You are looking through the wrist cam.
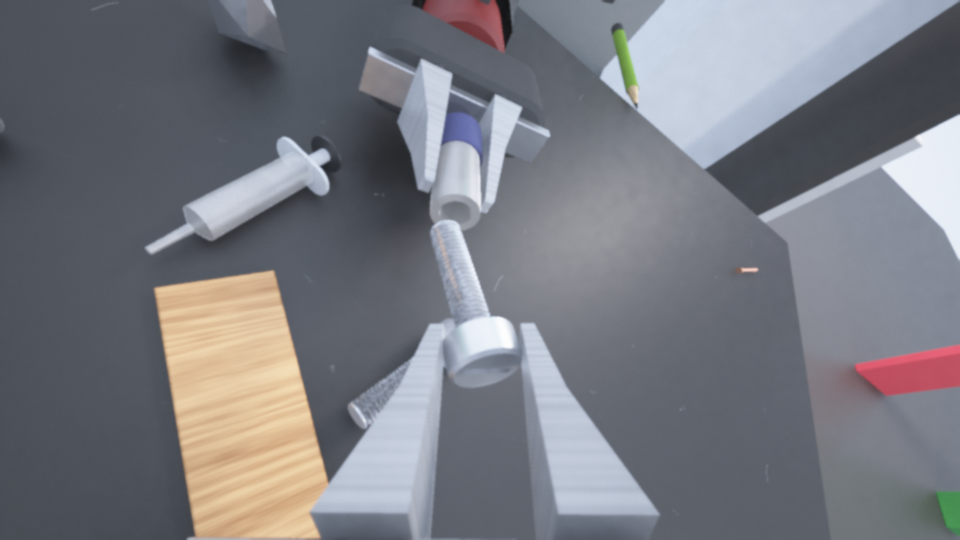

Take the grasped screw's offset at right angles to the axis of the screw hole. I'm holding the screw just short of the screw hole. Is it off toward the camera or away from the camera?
It's off toward the camera.

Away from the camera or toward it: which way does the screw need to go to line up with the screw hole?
away

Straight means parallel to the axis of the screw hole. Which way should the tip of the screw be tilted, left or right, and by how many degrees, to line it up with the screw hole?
Right, 14.2 degrees

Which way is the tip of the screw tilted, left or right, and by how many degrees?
Left, 14.2 degrees

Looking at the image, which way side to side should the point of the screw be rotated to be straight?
Right

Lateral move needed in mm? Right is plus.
4 mm

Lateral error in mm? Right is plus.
-4 mm
